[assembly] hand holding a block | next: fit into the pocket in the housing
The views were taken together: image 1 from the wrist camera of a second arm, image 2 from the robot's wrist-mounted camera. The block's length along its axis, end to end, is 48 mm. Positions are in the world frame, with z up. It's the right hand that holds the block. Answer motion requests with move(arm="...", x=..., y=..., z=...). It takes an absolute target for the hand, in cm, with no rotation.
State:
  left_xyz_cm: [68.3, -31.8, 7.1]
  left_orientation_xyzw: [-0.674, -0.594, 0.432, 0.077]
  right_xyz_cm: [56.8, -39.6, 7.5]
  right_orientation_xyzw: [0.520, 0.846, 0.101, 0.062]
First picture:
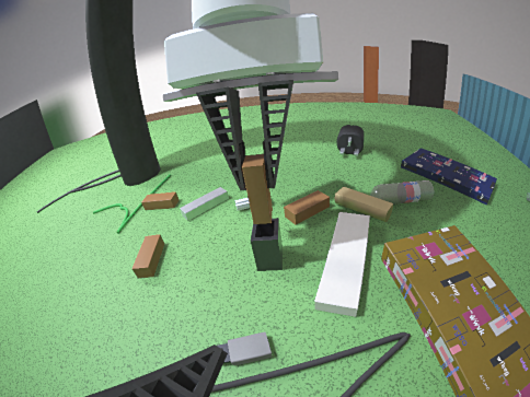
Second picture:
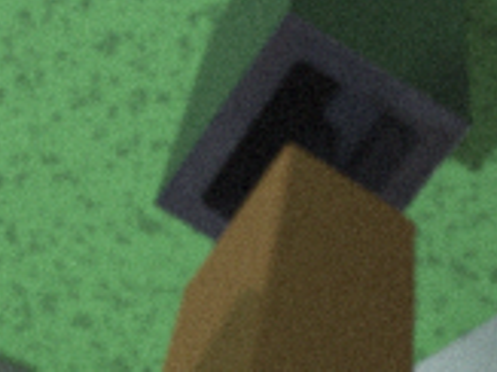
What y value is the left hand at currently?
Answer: -31.8 cm

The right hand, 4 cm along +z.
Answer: move(arm="right", x=56.8, y=-39.6, z=11.5)

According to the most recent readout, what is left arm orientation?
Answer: [-0.674, -0.594, 0.432, 0.077]
